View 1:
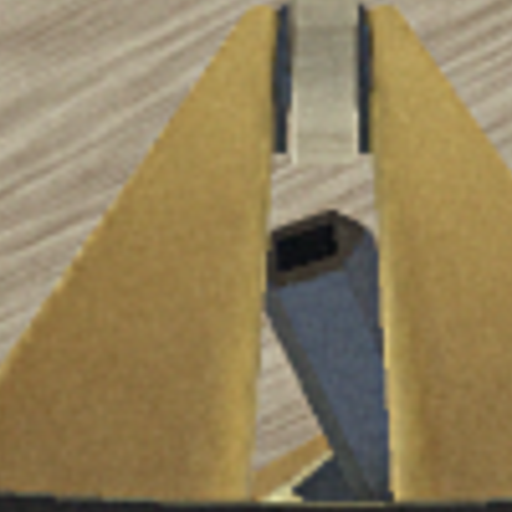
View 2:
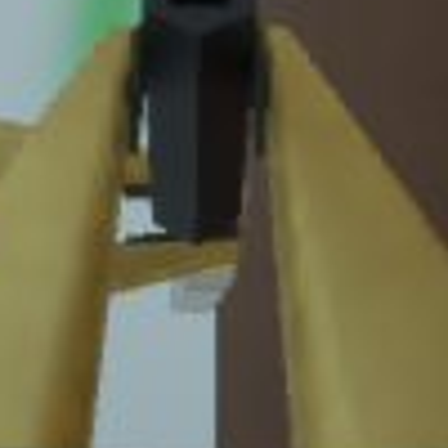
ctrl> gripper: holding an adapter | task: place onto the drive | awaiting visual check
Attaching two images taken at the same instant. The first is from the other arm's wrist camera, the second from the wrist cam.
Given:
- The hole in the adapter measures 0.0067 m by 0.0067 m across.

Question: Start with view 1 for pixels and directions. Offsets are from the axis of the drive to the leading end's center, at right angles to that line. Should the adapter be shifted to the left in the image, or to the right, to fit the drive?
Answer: It should be shifted to the right.

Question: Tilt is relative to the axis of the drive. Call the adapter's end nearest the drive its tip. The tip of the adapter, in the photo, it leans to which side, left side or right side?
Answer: left

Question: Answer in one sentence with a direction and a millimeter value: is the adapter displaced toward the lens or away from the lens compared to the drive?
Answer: It is displaced 5 mm toward the lens.

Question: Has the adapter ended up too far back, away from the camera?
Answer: No
